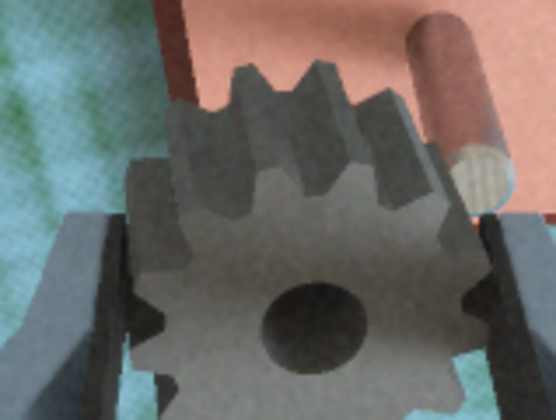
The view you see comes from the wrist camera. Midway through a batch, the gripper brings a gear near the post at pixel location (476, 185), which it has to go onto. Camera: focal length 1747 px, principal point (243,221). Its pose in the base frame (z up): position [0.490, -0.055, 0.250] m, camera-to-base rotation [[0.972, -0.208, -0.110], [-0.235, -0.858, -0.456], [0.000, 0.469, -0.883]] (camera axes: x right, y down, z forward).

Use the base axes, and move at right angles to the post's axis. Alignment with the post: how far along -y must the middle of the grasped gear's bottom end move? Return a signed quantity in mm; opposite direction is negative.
8
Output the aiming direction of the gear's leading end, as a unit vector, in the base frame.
[-0.09, 0.03, -1.00]
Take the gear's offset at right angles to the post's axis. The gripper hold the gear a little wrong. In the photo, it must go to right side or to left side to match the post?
Right side
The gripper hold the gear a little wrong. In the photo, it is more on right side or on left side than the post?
Left side
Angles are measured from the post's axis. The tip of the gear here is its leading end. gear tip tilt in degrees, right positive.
-5.5
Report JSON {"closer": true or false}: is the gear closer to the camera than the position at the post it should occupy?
{"closer": true}
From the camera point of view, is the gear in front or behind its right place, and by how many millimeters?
In front, 7 mm
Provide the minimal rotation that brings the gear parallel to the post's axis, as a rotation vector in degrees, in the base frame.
[-2, -5, 0]
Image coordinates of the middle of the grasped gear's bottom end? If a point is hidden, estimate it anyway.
(284,212)
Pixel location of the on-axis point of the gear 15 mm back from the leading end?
(302,283)
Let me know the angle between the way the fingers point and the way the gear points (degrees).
5.6
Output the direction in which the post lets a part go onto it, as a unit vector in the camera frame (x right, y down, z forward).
[0.00, -0.47, 0.88]
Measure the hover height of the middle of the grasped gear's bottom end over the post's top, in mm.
12
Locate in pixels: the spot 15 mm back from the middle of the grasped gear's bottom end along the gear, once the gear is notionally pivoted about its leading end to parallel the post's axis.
(287,283)
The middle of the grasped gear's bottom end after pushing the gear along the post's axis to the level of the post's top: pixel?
(282,160)
